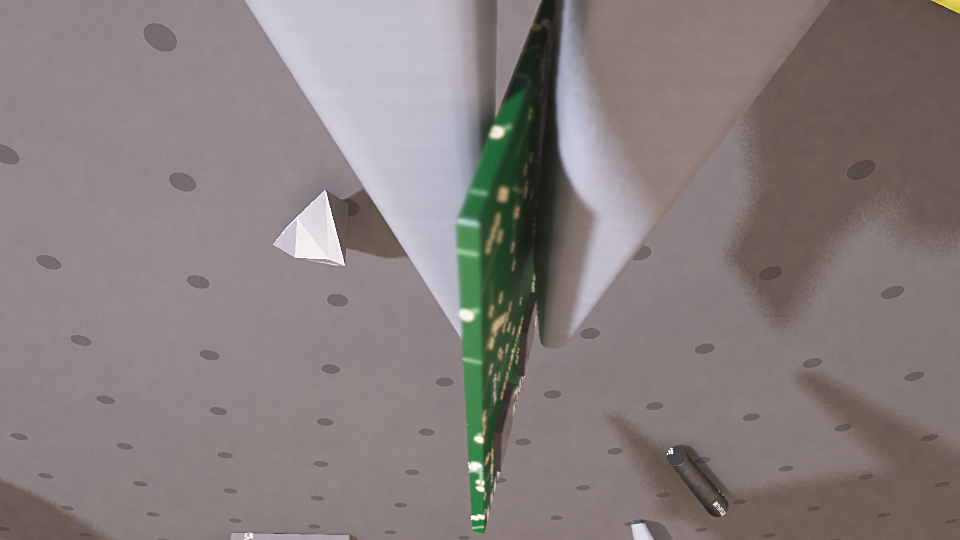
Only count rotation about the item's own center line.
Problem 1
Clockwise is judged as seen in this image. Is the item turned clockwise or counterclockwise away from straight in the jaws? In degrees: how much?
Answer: Clockwise, 14.4°
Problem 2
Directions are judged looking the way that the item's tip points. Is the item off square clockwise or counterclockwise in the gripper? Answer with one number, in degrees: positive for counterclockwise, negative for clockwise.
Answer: -14.4
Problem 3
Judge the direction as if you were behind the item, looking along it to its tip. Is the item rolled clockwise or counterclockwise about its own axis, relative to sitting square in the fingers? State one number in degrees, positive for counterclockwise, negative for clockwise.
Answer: -14.4
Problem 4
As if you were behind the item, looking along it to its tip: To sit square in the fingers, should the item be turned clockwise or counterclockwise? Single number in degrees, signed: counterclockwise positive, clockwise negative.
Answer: +14.4
